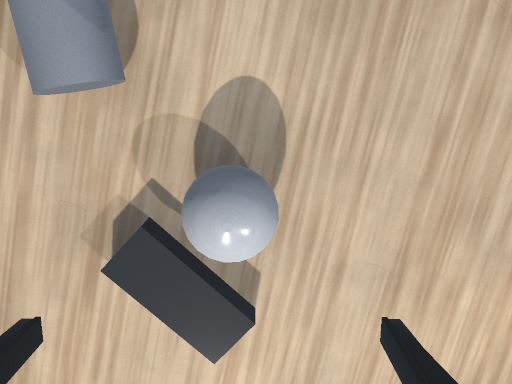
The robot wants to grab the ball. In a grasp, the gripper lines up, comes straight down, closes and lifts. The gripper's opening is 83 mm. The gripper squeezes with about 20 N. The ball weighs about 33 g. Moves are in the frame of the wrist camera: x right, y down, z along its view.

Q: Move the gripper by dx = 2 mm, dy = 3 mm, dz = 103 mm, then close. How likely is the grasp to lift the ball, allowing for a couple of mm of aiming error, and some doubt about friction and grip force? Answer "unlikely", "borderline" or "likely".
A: unlikely

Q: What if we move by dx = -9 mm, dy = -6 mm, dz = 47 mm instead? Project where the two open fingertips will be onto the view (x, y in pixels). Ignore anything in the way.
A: [82, 269] and [317, 270]

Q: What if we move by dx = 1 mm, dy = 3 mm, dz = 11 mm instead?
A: [64, 327] and [371, 327]

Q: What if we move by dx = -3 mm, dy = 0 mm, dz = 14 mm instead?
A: [57, 312] and [354, 312]

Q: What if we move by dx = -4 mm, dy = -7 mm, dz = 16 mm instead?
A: [54, 284] and [348, 284]

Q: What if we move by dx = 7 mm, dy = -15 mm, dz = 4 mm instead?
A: [76, 262] and [401, 263]

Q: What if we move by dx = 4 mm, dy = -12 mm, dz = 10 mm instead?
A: [75, 273] and [383, 274]
